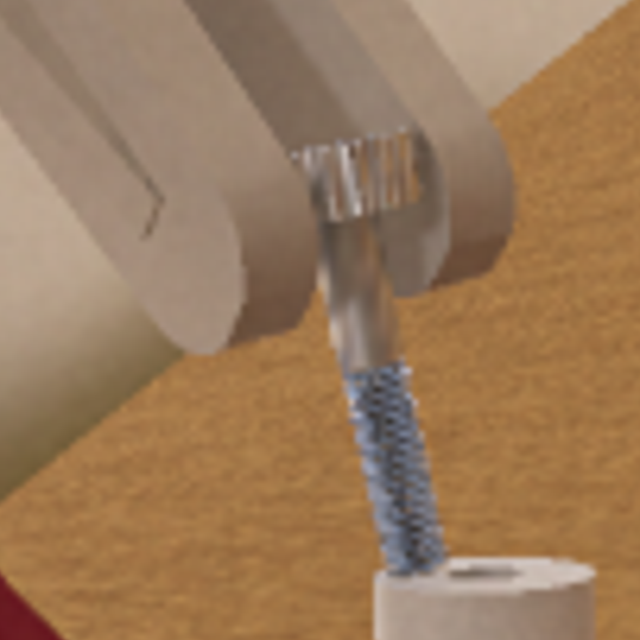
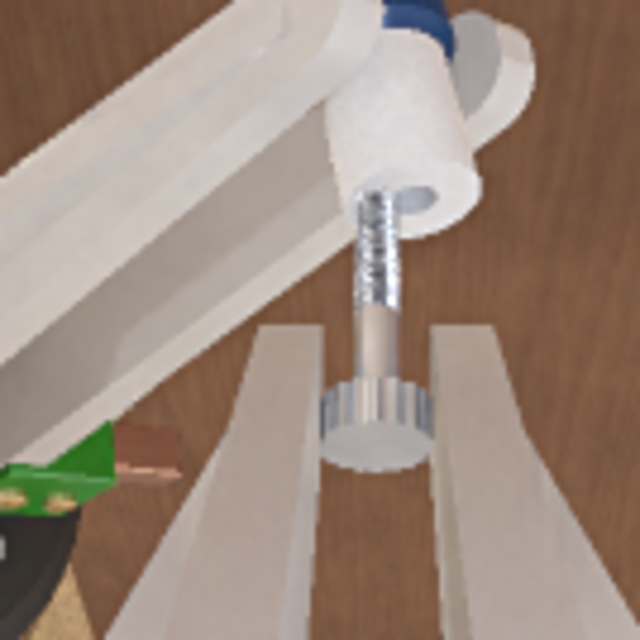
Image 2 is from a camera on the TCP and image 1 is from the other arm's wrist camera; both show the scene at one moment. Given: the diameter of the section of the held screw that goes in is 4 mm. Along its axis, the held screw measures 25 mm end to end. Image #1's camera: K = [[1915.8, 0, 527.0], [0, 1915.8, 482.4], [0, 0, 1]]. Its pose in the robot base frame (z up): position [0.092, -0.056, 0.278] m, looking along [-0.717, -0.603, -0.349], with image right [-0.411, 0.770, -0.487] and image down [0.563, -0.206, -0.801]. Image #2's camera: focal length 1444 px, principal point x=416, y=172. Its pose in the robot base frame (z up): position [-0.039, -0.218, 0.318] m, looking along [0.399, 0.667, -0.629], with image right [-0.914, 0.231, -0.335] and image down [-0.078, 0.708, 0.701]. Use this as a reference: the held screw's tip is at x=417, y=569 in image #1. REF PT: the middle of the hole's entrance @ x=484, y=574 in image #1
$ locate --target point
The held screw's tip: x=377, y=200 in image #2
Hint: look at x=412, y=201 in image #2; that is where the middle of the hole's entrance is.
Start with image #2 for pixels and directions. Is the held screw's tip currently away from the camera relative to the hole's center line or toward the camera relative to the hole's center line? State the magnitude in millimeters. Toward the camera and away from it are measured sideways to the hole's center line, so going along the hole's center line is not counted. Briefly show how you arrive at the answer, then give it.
Image #2: tip at x=377, y=200, hole at x=412, y=201
Image #1: tip at x=417, y=569, hole at x=484, y=574
Let g be the gap along the axis, d the offset away from image #2's camera, and s the offset to the right in image #2
s ≈ -3.2 mm
In image #2 it looks -0.8 mm out along the axis: 0.85 g + 0.53 d + 0.01 s = -0.8
In image #1 it looks -3.8 mm across the axis (right is positive): 0.74 d + 0.68 s = -3.8
Solving: g = 0.5 mm, d = -2.2 mm
So: 2.2 mm toward

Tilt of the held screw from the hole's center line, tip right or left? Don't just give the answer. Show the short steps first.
Tip at x=377, y=200
20 mm back along its center line: x=376, y=395
If it were straight, that would be at x=421, y=396
The difference has a component of 43.3 px left
At about 11.96 px/mm, that's 43.3 / 11.96 = 3.6 mm
Its back end leans asin(3.6 / 20) = 10° that way, so its tip points right
So: Right

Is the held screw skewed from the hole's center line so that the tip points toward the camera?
No

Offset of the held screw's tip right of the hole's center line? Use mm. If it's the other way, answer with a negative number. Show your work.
Tip at x=377, y=200, hole at x=412, y=201
Gap along the axis ≈ 0.5 mm
Pushed straight in, it lands at x=376, y=196
Its miss has a component of 34.7 px left
Scale that way ≈ 10.81 px/mm
Offset = 34.7 / 10.81 = 3.2 mm
So: -3.2

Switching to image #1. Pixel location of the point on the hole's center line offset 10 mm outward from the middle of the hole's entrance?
x=479, y=404

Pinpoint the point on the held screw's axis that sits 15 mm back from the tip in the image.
x=363, y=318

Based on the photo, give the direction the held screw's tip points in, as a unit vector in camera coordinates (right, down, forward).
[0.20, 0.96, 0.20]

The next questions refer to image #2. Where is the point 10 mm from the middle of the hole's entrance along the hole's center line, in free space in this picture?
x=435, y=293

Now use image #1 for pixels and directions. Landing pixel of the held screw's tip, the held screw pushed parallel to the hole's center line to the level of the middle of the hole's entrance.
x=418, y=578
